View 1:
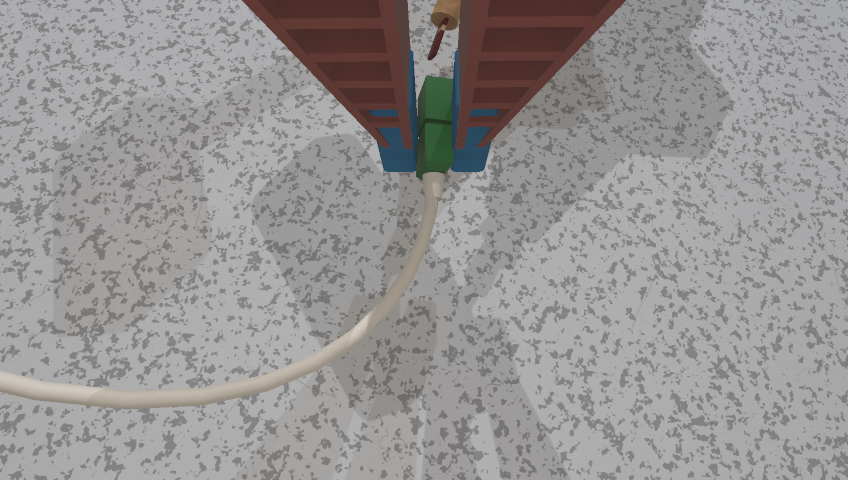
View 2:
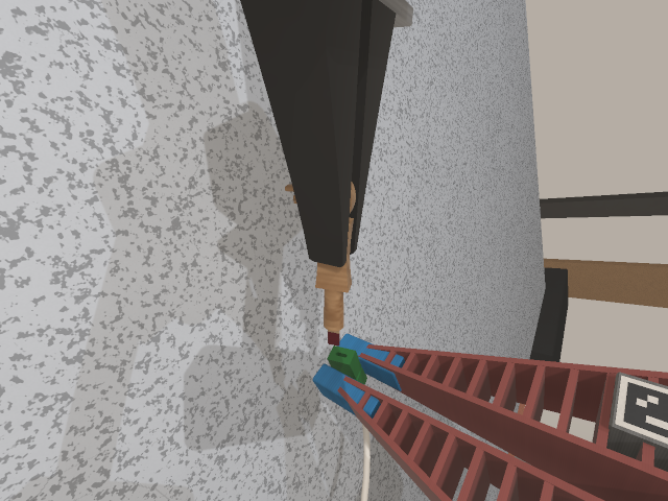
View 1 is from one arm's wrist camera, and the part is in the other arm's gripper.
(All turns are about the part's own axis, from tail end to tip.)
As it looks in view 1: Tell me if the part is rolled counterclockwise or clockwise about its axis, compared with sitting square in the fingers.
Clockwise
